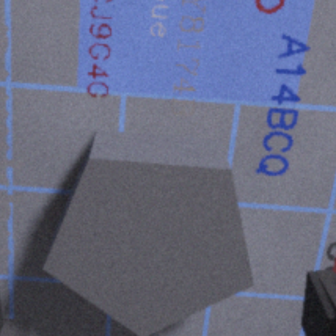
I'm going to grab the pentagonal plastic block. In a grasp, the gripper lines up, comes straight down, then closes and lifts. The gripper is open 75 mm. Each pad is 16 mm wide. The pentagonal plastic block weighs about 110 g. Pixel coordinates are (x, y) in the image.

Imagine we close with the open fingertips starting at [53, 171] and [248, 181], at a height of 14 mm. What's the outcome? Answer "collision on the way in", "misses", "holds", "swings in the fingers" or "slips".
holds
